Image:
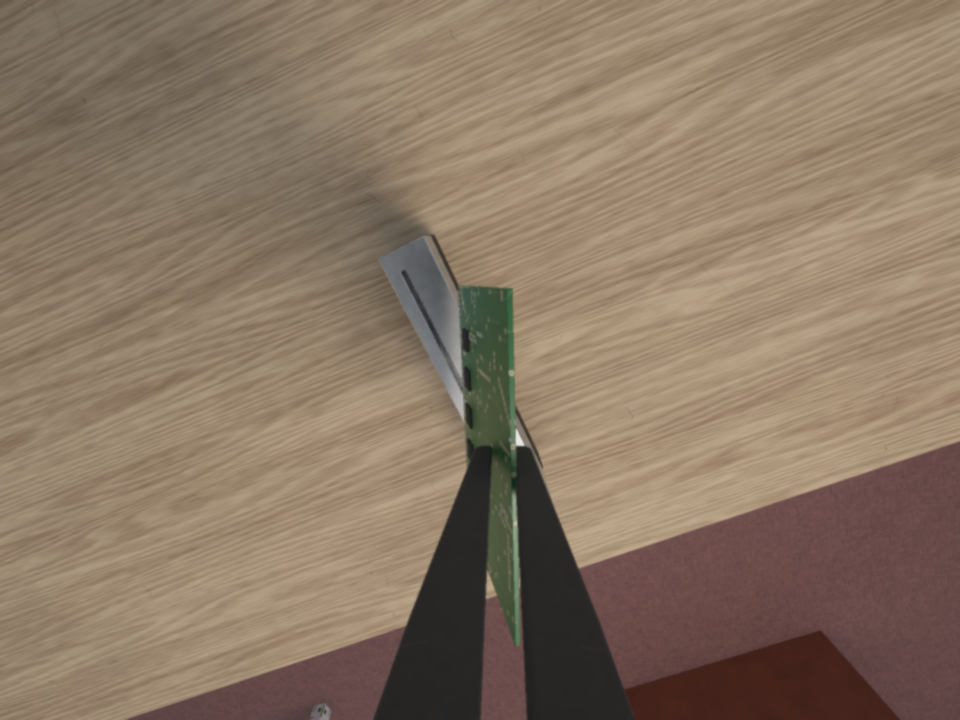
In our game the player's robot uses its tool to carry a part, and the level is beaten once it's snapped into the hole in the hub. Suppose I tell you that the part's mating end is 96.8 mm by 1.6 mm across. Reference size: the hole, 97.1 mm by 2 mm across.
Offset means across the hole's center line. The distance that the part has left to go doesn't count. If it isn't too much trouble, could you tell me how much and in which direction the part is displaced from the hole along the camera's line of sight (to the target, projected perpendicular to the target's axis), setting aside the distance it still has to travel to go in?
8.4 mm away from the camera
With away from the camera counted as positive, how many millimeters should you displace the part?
-8.4 mm
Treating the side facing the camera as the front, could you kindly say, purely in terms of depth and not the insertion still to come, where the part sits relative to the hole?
Behind it
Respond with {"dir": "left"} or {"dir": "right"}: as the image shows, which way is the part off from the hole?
{"dir": "right"}
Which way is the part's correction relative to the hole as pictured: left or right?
Left
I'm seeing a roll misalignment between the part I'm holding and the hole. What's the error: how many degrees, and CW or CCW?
23° CW
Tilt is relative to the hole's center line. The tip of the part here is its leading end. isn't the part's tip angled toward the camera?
no
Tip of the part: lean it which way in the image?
Right
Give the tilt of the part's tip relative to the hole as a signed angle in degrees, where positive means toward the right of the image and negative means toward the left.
-11°
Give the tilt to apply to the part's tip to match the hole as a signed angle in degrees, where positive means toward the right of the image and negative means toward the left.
+11°
